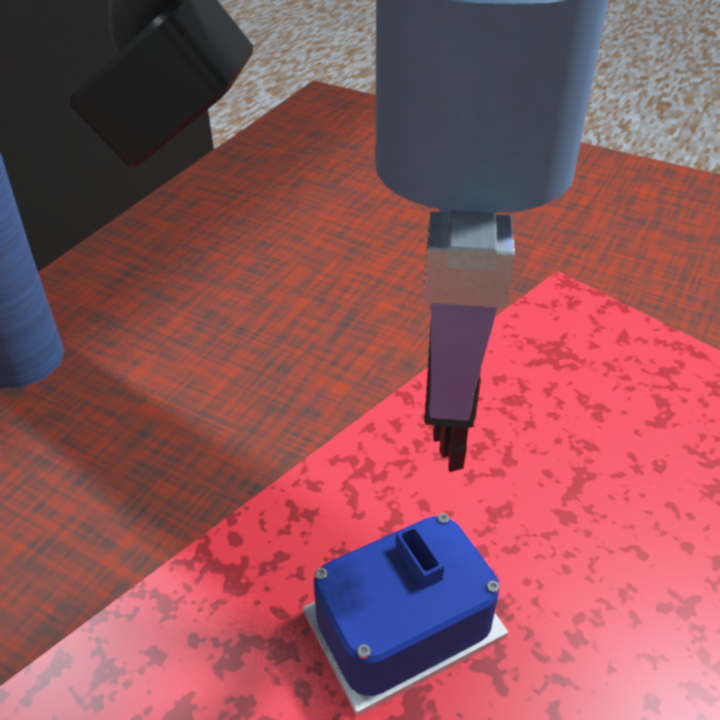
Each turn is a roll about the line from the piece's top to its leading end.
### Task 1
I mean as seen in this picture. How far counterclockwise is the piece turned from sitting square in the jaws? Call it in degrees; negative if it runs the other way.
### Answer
24

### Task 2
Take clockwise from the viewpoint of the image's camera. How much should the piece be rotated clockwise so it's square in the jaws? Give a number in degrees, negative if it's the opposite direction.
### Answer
24
